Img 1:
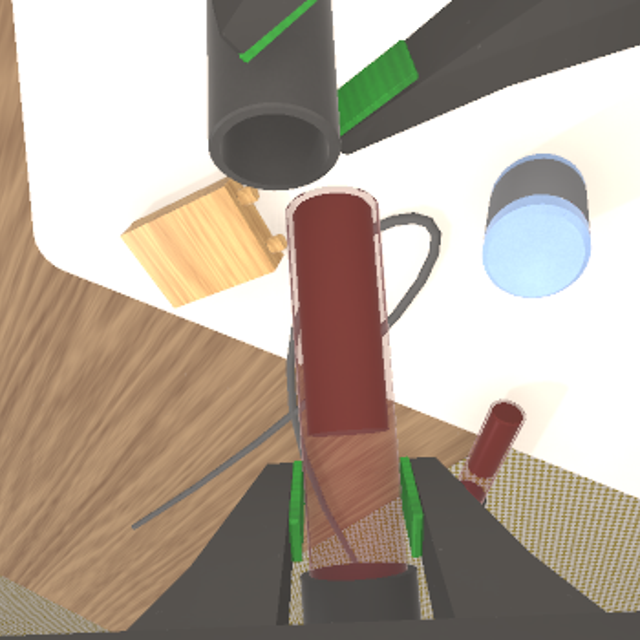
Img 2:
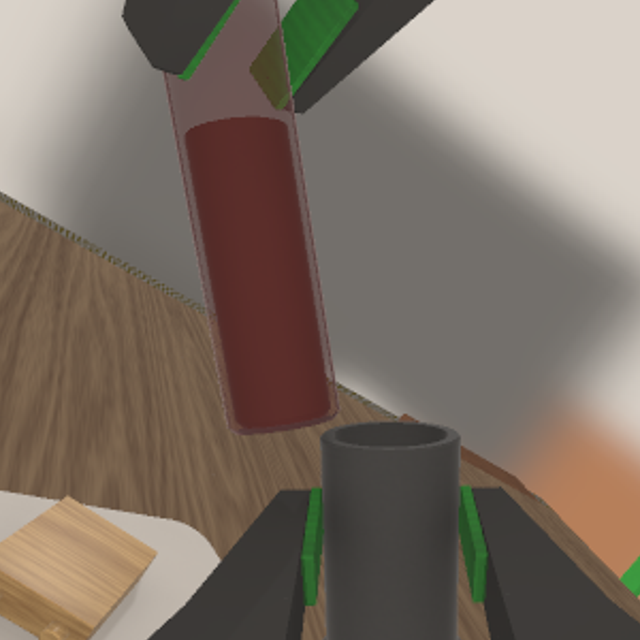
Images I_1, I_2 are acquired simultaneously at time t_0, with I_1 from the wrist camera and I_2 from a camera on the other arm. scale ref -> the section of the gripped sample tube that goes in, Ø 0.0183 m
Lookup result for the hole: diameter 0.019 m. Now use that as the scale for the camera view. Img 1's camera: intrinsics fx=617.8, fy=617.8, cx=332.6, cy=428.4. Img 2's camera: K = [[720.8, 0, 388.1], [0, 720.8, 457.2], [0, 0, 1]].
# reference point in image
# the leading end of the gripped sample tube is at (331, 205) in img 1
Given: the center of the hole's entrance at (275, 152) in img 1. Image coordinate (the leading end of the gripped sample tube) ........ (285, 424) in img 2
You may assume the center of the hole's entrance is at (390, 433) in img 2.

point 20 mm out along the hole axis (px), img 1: (279, 257)
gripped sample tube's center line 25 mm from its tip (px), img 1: (340, 330)
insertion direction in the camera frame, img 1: [-0.05, -0.97, 0.22]
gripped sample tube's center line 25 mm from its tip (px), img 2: (258, 267)
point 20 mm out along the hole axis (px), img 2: (389, 309)
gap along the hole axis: 2 mm
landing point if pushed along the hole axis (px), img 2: (285, 435)
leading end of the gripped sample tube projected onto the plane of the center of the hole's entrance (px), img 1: (331, 196)
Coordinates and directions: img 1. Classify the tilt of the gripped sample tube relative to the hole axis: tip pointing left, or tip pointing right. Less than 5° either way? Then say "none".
none
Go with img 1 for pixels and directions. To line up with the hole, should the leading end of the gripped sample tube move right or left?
left
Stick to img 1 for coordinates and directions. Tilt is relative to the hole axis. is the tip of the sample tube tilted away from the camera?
no
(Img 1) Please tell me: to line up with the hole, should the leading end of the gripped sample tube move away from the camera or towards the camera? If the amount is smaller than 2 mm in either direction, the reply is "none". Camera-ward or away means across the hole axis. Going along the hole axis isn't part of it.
towards
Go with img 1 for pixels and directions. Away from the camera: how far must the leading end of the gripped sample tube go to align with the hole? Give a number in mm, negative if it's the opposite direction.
-14
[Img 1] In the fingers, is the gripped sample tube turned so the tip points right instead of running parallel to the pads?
no
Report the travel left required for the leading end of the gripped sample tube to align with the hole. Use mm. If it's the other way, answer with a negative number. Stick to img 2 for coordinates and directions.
-17
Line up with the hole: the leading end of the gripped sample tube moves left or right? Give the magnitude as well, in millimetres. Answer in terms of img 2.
17 mm right
